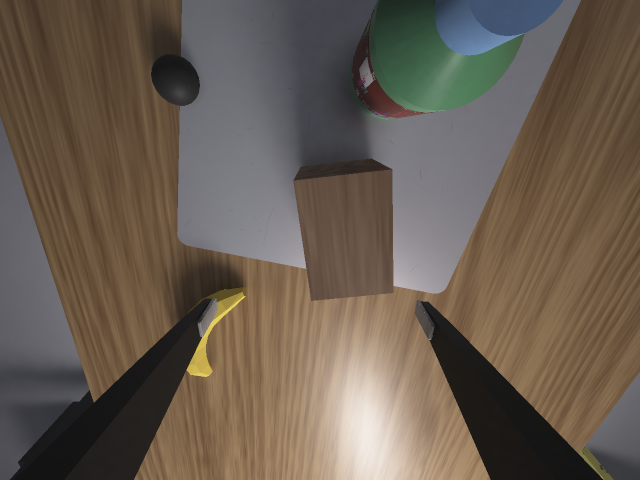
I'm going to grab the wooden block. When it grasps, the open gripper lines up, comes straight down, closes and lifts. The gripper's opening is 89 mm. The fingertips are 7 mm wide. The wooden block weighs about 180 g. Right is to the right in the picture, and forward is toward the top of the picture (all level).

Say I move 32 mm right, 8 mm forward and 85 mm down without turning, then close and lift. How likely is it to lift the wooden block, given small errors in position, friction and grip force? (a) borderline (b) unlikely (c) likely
c

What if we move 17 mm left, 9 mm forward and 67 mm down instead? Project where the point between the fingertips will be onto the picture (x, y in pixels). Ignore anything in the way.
(292, 232)

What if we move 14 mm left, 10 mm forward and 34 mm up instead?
(272, 344)
